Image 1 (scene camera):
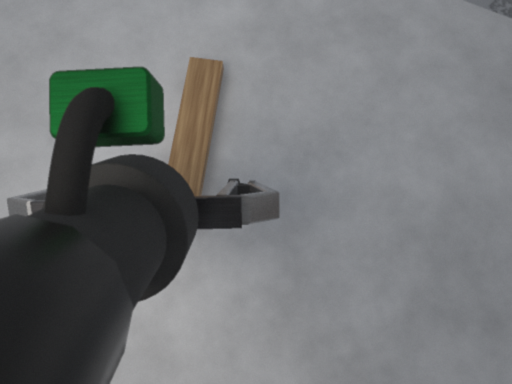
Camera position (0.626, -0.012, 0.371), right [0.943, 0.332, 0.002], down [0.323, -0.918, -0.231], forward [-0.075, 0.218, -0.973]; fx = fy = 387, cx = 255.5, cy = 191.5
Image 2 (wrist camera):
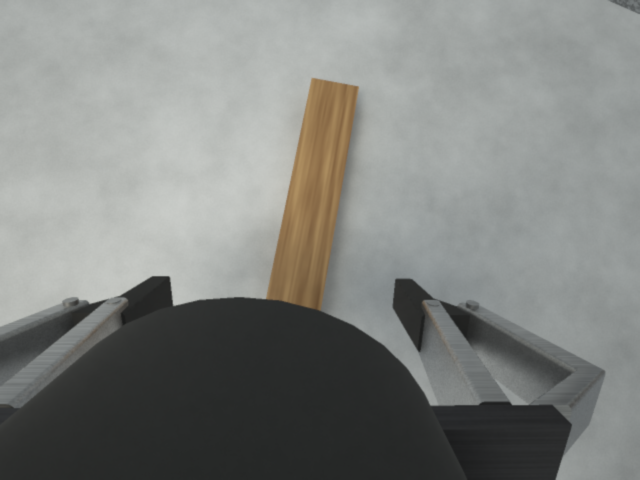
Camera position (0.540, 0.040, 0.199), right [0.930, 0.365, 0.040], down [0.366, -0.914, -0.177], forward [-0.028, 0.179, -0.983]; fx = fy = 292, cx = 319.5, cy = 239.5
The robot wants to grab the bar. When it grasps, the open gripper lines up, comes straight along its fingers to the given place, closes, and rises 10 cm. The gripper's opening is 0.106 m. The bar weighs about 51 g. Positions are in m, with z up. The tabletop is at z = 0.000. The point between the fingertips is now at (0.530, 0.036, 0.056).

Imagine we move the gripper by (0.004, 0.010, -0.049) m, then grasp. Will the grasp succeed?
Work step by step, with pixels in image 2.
Open fingertips: (219, 279) and (383, 281)
Their height above the table: 0.008 m
Way in: clear.
The fingers overlap it by 0.012 m from their tips.
Width at the pads: 0.036 m
Once gripped, the pads press on it about 10° from head-on.
Weight: about 51 g
Center of mass: (314, 194)
The pads can hold that.
Answer: Yes

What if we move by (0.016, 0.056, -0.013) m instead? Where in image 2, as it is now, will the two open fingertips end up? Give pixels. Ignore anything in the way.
(255, 205) and (445, 209)

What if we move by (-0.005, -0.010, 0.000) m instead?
(153, 308) and (378, 309)

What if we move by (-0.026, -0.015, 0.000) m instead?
(107, 300) and (333, 302)

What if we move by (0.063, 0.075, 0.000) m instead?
(350, 199) and (551, 203)

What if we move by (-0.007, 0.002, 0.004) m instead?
(155, 281) and (383, 283)

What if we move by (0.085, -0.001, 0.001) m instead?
(339, 362) and (561, 362)

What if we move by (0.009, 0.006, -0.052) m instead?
(225, 287) and (386, 289)

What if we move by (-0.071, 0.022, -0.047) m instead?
(120, 220) and (284, 223)
